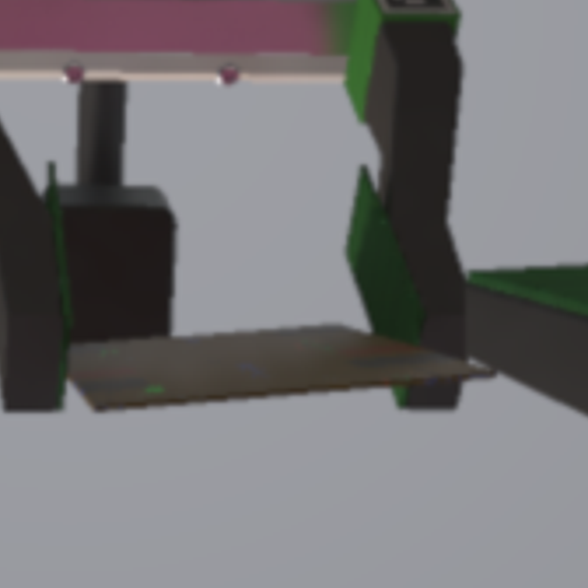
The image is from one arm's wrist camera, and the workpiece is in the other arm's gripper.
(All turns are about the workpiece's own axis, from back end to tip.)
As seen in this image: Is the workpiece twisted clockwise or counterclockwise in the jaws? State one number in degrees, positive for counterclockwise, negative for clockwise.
5
